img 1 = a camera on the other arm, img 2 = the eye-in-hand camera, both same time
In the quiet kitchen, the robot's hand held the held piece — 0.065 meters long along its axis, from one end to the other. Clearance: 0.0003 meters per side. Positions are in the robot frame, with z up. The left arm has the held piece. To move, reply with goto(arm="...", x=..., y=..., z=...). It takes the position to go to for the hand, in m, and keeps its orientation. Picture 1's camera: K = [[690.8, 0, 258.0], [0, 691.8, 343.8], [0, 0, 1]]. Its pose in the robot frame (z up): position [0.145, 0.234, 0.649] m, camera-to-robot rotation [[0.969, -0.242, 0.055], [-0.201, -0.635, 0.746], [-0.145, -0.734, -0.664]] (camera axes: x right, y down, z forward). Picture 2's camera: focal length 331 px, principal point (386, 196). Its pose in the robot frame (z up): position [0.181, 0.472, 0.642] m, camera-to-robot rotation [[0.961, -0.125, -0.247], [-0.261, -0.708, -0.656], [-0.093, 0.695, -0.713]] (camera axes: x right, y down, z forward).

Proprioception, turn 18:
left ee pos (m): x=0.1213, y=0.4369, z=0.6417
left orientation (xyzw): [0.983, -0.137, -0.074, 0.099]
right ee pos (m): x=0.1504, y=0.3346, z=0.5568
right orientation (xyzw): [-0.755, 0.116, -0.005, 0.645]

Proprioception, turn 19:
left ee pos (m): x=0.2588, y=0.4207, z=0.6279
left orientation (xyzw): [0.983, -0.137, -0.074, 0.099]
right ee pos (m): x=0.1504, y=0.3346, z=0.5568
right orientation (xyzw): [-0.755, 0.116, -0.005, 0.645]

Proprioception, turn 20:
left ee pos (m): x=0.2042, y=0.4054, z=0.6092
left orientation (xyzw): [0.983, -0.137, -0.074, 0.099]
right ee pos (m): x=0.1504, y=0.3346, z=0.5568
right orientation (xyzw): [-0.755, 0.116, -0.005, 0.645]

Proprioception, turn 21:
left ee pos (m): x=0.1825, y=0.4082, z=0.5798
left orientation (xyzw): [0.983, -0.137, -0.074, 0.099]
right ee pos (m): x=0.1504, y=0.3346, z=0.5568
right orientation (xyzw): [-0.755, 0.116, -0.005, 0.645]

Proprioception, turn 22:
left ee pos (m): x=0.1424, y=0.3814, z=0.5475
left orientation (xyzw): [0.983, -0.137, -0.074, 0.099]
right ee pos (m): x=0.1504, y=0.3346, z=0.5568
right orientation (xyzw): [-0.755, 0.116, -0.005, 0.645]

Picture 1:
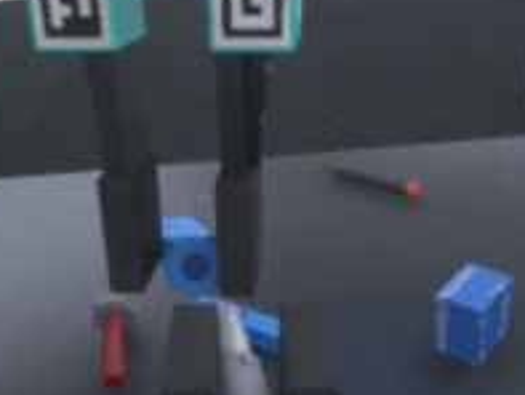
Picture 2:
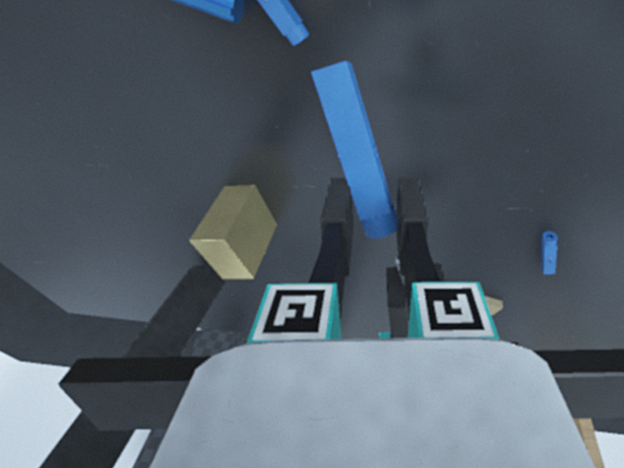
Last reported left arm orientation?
[0.983, -0.137, -0.074, 0.099]
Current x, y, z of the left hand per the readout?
x=0.1424, y=0.3814, z=0.5475
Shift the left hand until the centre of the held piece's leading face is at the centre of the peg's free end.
goto(arm="left", x=0.1459, y=0.3618, z=0.5471)
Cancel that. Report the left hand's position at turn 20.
x=0.2042, y=0.4054, z=0.6092
